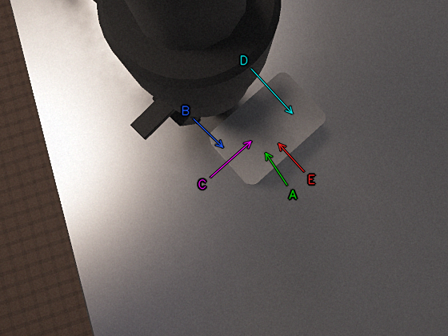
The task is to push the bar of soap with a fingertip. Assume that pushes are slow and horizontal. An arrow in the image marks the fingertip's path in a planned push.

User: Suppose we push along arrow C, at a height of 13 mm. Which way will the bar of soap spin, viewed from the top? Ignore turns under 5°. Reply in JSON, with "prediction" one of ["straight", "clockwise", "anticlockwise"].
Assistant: {"prediction": "straight"}
